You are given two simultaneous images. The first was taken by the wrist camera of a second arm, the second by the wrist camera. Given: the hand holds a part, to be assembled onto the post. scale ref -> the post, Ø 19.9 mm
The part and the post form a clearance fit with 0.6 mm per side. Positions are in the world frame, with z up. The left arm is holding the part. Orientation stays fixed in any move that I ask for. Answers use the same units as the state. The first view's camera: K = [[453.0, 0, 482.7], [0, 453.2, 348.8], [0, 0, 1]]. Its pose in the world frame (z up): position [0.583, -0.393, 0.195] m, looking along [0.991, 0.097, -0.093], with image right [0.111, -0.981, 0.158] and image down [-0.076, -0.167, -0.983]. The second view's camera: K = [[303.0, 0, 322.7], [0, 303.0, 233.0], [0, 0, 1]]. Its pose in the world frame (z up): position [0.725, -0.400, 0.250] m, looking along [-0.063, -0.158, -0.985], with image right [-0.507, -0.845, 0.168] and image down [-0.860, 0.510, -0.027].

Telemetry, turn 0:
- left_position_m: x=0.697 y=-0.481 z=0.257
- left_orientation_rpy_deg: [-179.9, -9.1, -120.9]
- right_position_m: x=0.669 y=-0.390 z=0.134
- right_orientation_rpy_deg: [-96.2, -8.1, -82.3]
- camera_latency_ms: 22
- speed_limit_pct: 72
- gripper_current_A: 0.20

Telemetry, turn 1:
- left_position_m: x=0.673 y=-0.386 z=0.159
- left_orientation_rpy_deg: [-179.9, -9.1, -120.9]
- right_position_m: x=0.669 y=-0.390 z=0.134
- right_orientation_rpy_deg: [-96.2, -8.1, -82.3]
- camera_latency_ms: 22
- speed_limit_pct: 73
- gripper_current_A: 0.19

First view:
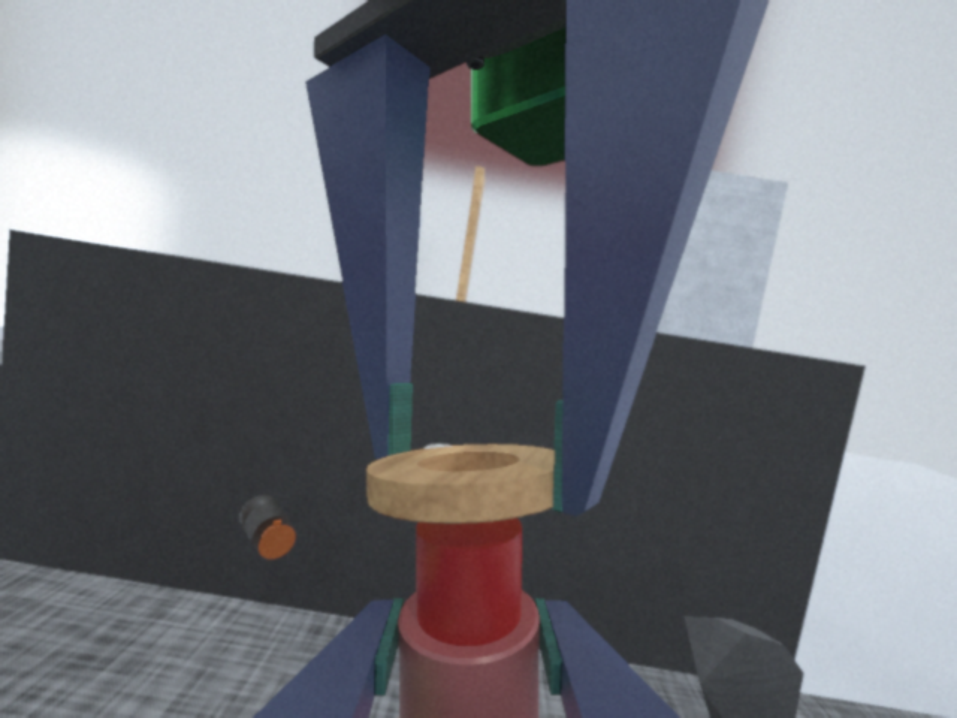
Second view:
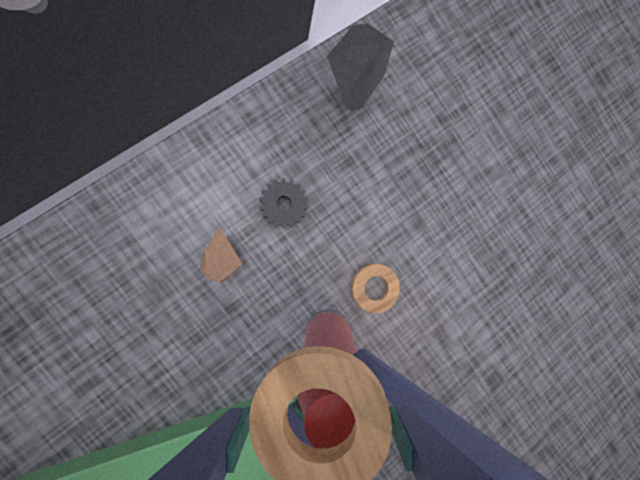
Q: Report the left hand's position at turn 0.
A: x=0.697 y=-0.481 z=0.257
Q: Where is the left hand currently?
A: x=0.673 y=-0.386 z=0.159
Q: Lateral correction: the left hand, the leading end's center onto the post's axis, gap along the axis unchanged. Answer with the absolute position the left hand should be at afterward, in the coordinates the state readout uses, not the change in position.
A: x=0.666 y=-0.387 z=0.159
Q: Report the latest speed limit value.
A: 73%
